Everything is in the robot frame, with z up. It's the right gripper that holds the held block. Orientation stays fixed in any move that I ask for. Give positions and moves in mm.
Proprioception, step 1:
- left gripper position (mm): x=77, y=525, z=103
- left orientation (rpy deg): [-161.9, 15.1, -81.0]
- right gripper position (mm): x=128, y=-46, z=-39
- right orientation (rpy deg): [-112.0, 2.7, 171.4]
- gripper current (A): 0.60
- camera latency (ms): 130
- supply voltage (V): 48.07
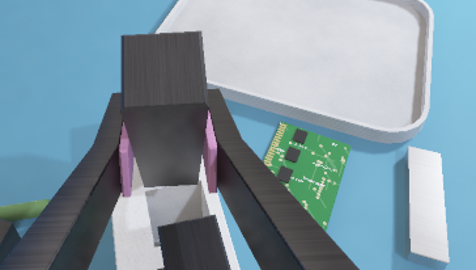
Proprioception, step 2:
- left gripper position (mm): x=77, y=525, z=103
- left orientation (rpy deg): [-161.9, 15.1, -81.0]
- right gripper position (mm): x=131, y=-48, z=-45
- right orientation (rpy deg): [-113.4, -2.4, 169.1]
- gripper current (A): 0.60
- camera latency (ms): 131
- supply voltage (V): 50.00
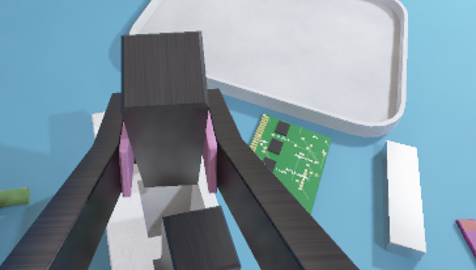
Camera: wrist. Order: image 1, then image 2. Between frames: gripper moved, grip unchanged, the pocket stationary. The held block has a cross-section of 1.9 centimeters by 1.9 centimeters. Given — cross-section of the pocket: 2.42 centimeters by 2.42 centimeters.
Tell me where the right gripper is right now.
x=131, y=-48, z=-45

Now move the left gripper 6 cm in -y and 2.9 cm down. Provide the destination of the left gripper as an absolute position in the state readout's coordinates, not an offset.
x=77, y=465, z=74
